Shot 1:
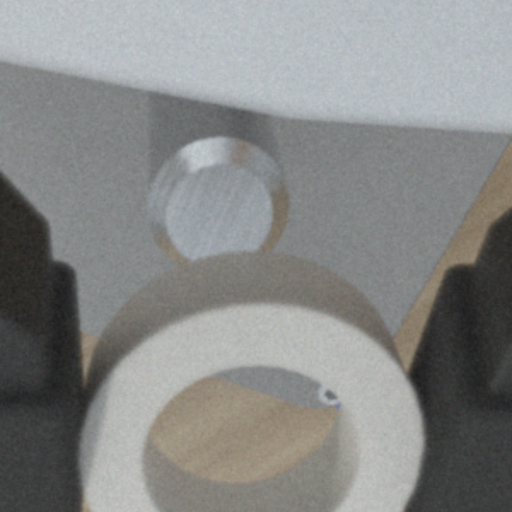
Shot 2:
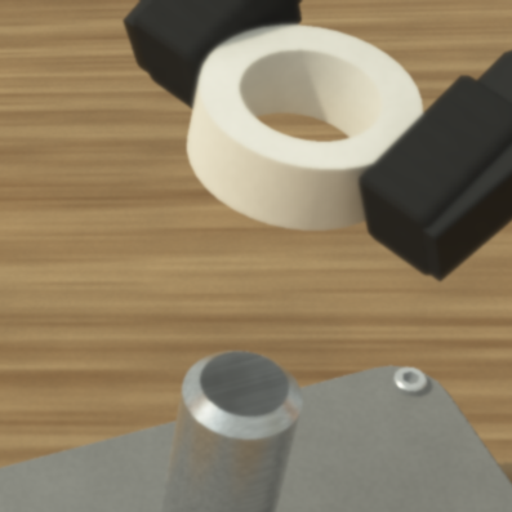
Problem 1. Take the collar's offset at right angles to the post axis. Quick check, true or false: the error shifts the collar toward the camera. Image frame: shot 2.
False
